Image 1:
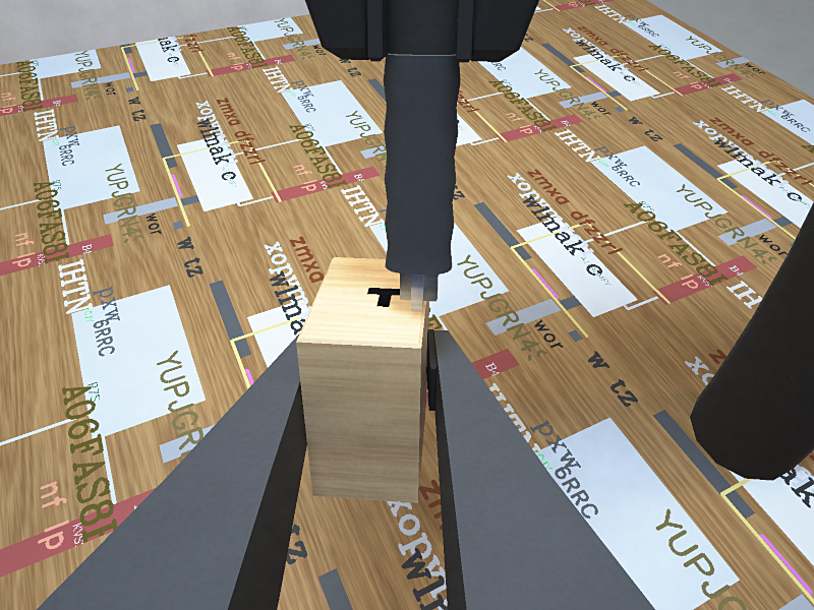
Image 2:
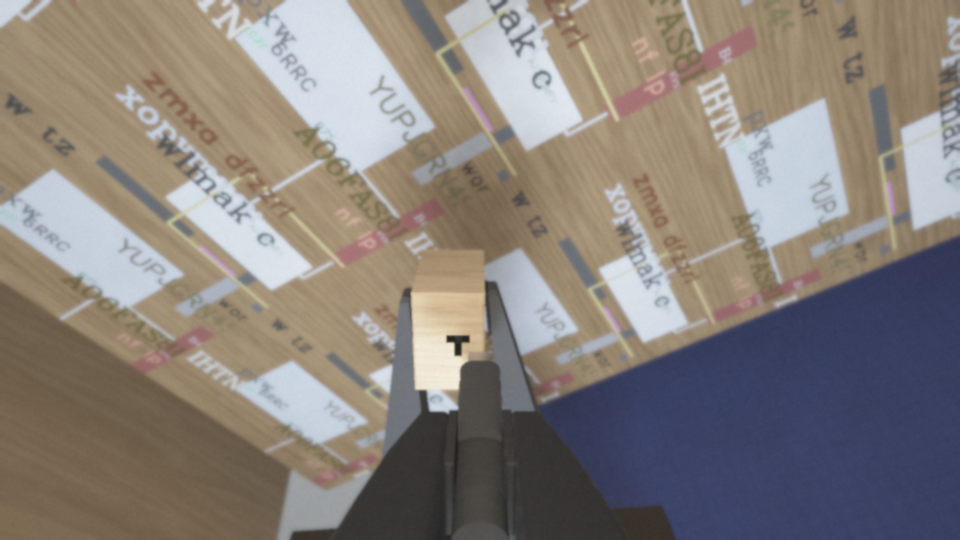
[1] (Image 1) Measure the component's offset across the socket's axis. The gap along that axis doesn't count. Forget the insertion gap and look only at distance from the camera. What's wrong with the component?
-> Too close to the camera.

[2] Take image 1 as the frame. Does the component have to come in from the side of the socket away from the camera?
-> No

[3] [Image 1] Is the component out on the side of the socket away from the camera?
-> No

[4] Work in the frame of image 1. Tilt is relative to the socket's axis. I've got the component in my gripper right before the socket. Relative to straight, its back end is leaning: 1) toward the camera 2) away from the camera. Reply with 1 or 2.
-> 2

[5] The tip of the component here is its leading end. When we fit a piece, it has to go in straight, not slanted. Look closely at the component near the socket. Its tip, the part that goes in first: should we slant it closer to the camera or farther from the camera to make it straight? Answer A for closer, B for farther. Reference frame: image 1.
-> B

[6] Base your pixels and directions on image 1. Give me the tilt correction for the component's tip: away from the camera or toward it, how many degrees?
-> Away from the camera, 3°

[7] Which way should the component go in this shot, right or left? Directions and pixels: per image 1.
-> It should go left.

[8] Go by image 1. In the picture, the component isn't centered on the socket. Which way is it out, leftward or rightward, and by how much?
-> Rightward, 6 mm

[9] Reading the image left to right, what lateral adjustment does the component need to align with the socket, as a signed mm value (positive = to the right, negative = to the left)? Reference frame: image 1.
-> -6 mm
